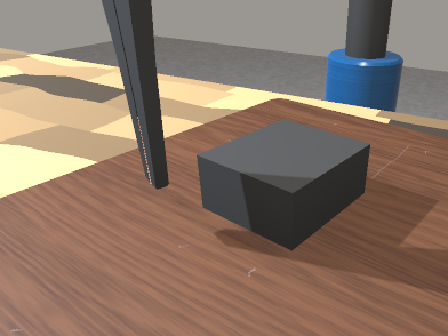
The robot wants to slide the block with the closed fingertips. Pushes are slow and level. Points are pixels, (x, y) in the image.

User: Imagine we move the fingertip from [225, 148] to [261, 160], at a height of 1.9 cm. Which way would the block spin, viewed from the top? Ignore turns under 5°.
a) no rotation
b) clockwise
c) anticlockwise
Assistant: a
